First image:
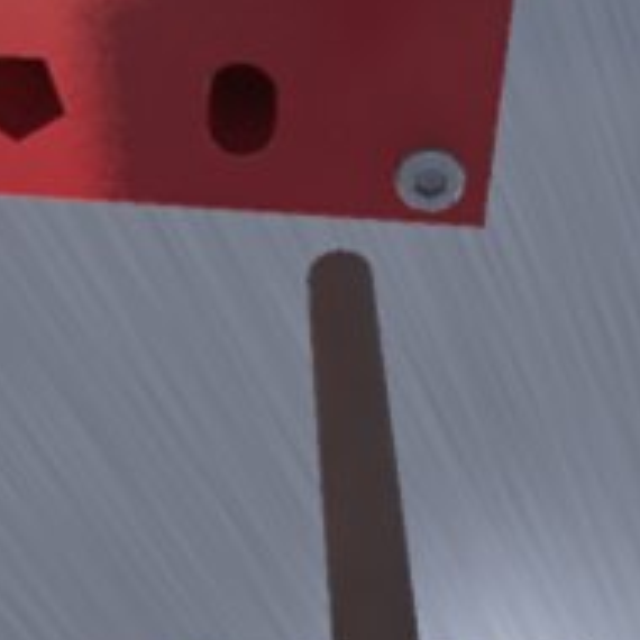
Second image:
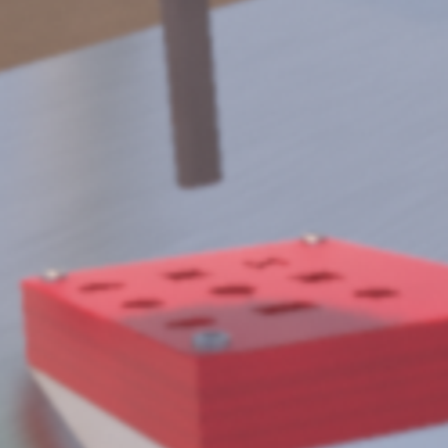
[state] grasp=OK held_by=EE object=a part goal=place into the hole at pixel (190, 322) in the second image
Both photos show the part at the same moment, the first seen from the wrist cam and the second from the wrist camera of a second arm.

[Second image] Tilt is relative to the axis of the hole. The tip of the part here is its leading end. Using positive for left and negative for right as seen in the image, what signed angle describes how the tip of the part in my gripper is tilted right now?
-1.7°

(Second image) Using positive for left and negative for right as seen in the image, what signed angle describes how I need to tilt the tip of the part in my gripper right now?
1.7°

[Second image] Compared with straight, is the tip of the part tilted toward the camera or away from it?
The tip is tilted 6.6° away from the camera.

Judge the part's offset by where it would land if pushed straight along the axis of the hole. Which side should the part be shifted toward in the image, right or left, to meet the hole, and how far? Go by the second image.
Left, 2.7 mm

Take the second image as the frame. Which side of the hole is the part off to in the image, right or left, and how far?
Right, 2.7 mm

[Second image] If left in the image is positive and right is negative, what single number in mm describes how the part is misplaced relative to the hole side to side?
-2.7 mm

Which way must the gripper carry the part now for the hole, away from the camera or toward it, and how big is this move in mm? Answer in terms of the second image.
Away from the camera, 9.0 mm.

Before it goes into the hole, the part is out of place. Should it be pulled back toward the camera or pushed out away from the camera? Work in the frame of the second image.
Pushed out
